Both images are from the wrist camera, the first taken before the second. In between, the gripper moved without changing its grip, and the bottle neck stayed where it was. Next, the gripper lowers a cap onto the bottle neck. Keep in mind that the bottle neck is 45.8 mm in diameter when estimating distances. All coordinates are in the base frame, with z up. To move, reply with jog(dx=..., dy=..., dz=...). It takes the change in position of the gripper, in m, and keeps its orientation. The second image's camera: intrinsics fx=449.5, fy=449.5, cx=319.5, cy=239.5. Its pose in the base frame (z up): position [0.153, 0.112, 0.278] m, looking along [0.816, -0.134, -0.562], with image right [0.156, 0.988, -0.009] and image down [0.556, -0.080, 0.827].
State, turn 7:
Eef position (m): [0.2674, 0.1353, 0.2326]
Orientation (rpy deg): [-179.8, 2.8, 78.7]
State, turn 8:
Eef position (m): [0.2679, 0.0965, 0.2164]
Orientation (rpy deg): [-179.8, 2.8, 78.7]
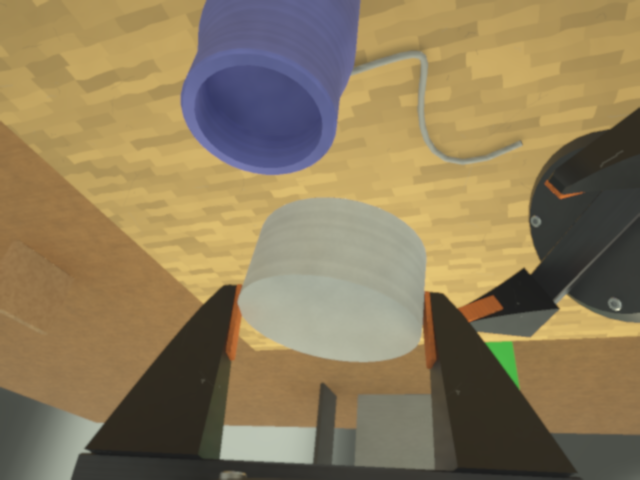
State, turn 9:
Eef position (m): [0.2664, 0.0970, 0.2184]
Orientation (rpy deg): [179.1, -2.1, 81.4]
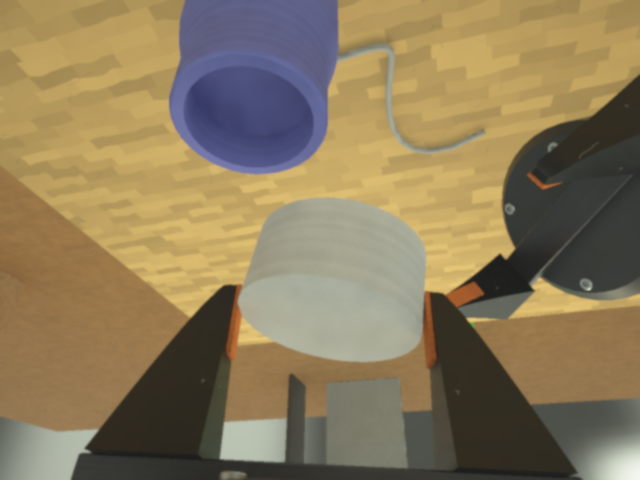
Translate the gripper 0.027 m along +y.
jog(dx=0.0000, dy=0.0270, dz=0.0000)
